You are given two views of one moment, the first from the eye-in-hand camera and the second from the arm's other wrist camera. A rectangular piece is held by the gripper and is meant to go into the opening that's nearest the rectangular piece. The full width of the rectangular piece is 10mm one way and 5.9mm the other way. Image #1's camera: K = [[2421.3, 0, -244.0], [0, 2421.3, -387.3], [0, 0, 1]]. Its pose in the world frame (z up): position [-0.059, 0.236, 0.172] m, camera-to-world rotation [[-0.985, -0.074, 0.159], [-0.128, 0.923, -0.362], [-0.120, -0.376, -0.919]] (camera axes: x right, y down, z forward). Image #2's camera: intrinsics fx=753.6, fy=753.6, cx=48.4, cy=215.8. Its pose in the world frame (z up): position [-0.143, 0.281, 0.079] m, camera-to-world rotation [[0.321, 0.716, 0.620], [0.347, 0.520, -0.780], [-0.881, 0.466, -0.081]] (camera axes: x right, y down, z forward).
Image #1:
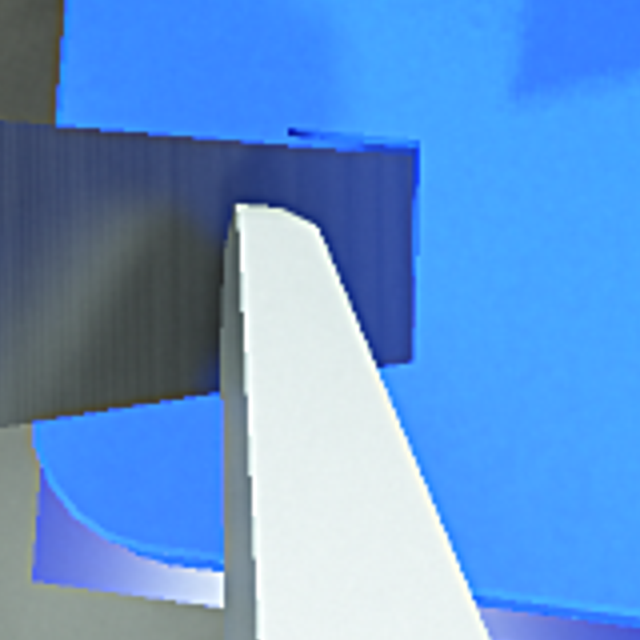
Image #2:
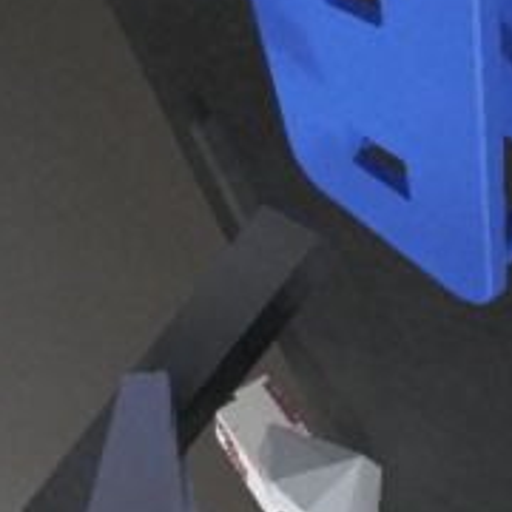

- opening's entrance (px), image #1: (350, 235)
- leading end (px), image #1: (356, 254)
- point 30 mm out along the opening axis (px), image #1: (361, 135)
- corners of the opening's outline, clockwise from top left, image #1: (288, 128), (420, 140), (414, 347), (278, 333)
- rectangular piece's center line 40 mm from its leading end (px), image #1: (20, 264)
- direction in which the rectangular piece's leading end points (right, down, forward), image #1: [0.52, 0.21, 0.83]
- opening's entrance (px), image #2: (377, 162)
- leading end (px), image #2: (303, 227)
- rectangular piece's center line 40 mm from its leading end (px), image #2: (110, 472)
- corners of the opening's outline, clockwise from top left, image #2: (344, 122), (405, 162), (411, 203), (352, 161)
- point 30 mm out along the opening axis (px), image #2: (183, 283)
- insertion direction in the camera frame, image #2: [0.85, -0.53, 0.03]
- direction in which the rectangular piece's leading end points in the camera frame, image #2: [0.61, -0.79, -0.04]
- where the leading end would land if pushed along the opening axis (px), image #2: (392, 171)
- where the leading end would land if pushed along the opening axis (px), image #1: (351, 289)

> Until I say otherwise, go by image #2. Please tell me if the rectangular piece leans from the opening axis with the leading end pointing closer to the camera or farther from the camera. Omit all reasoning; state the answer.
closer

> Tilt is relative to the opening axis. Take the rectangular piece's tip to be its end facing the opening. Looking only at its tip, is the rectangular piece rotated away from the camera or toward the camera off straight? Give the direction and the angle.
Toward the camera, 7.5°

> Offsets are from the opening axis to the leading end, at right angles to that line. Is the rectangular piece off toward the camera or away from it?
toward

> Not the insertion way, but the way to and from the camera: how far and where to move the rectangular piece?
2.1 mm farther from the camera

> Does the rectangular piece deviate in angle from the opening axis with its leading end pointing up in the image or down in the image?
up
